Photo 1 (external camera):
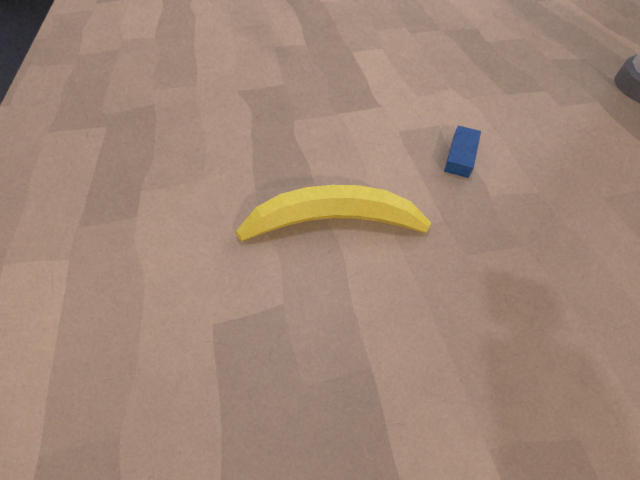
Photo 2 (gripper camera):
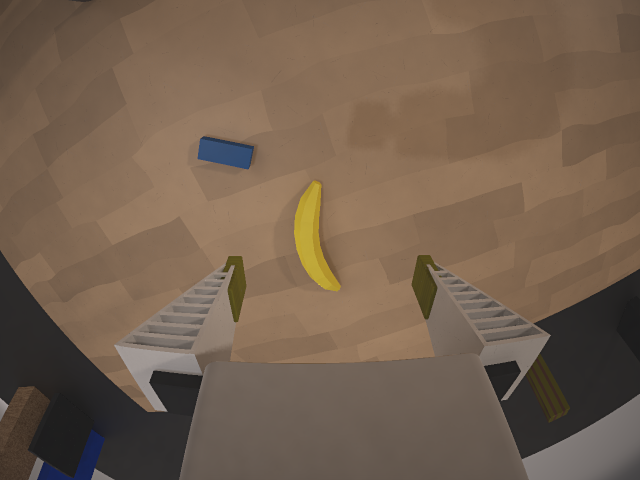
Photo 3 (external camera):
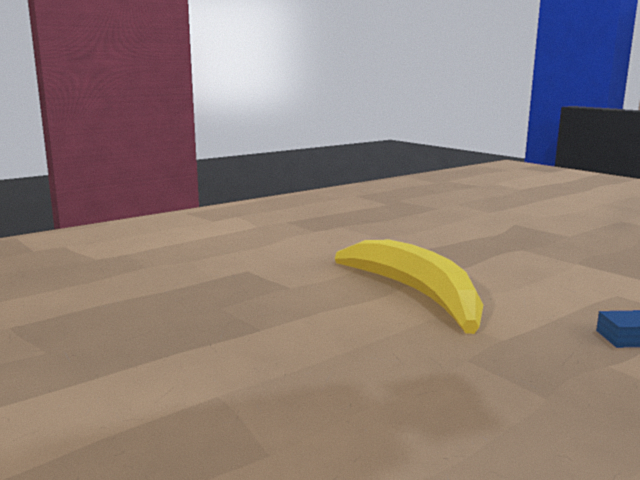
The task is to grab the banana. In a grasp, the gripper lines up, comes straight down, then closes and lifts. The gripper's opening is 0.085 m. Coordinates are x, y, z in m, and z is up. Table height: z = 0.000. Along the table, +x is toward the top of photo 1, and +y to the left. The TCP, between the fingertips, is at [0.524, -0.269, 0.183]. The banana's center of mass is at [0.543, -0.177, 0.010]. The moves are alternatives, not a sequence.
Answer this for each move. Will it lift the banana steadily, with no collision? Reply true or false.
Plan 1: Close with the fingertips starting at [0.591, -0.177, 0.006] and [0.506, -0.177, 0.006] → true
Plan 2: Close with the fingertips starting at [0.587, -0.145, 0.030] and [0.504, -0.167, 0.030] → false
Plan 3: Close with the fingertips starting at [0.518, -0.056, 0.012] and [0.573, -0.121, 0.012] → false
